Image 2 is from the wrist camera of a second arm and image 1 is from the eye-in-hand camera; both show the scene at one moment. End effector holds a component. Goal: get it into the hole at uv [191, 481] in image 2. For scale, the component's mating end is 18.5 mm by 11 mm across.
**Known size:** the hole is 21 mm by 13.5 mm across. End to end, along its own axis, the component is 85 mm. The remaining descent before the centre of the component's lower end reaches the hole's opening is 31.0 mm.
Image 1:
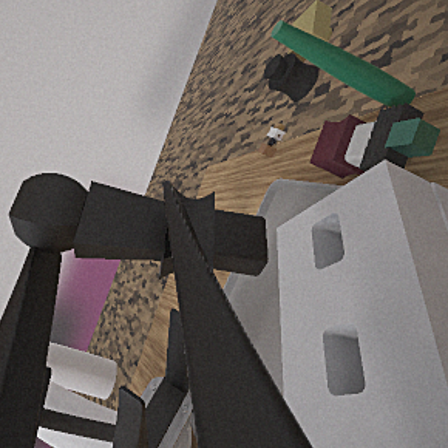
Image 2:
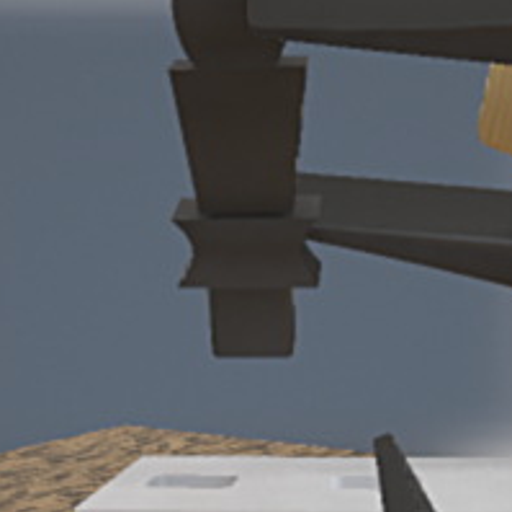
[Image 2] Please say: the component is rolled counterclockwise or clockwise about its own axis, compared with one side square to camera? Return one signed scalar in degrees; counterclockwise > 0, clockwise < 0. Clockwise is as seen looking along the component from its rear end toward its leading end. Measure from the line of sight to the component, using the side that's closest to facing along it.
-7.1

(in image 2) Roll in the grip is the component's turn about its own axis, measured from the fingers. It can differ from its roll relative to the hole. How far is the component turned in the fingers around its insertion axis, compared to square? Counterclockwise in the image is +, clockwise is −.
-25.5°

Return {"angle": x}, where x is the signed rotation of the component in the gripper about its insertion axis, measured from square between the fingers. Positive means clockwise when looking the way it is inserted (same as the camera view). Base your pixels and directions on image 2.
{"angle": 25.5}

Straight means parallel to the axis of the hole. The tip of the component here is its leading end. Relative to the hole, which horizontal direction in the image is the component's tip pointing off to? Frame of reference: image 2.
Right

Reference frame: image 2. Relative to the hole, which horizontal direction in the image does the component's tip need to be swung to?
Left

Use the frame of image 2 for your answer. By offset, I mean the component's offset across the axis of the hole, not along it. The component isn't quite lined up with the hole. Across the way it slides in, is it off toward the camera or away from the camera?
toward

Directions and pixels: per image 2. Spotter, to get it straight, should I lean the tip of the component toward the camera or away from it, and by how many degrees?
Toward the camera, 20.4°

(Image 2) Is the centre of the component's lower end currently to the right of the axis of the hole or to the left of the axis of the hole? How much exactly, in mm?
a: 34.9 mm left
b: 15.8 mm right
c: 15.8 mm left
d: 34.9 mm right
b

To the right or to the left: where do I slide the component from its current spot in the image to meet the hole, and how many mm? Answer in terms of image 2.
To the left, 15.8 mm
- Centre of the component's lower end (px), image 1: (261, 246)
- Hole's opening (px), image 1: (326, 240)
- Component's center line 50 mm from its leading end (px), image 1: (115, 223)
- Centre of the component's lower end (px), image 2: (254, 347)
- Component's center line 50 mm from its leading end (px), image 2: (242, 121)
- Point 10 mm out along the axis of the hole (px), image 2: (189, 439)
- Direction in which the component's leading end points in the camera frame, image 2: [0.04, 0.83, 0.56]
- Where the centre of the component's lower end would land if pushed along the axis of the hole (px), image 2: (258, 480)
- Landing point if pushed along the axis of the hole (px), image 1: (335, 277)

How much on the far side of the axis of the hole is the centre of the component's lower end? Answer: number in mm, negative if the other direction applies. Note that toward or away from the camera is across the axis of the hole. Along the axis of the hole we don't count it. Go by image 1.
-11.6

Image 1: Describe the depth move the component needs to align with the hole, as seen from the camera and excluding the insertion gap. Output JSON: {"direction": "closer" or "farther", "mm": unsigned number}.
{"direction": "farther", "mm": 11.6}
